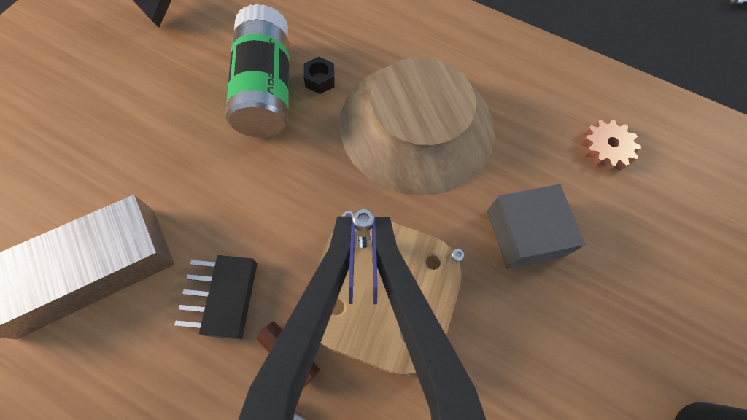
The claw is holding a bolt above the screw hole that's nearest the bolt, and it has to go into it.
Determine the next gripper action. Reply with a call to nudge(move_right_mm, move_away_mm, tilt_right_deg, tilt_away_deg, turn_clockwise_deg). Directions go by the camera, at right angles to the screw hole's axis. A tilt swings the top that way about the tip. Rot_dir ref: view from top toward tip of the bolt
nudge(-0.1, 3.8, 1, -1, 0)
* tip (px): (363, 243)
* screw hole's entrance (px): (363, 237)
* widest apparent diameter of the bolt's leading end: 11 px
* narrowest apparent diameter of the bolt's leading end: 11 px
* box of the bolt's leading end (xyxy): [357, 237, 369, 248]
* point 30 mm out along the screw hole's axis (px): (364, 216)
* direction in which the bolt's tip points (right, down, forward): [-0.01, 0.39, 0.92]
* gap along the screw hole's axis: 2 mm
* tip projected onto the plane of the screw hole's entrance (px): (363, 244)
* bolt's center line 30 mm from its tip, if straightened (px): (364, 222)
